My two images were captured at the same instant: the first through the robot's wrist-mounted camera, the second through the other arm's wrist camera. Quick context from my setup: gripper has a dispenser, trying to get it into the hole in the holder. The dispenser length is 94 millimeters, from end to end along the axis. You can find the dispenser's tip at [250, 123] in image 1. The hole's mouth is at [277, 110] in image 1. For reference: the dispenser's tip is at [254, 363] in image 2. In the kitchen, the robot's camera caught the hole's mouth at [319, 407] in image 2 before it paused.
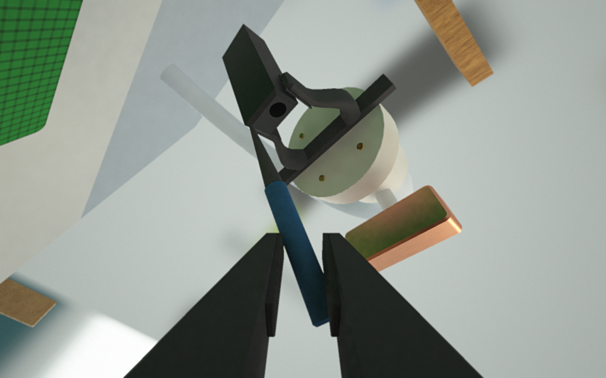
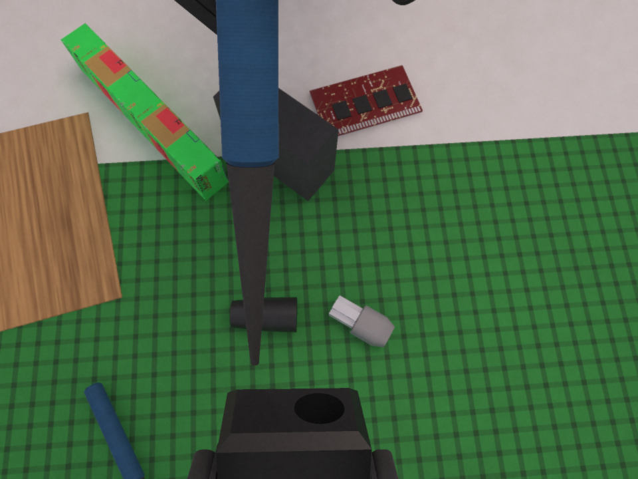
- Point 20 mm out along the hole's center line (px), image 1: [290, 136]
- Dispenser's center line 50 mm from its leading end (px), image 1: [282, 207]
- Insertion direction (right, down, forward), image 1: [-0.34, -0.78, 0.52]
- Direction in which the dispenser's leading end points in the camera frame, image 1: [-0.36, -0.80, 0.48]
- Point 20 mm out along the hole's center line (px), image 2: [322, 305]
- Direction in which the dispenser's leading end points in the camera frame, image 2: [-0.02, 0.94, 0.33]
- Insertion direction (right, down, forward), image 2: [-0.03, 0.96, 0.29]
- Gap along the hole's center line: 3.3 mm
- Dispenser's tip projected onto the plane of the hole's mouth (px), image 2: [254, 378]
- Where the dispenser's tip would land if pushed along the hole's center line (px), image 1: [248, 119]
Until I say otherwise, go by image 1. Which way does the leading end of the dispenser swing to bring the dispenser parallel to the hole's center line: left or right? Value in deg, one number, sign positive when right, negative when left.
+1.1
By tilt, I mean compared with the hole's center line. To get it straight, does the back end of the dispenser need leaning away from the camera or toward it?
Toward the camera
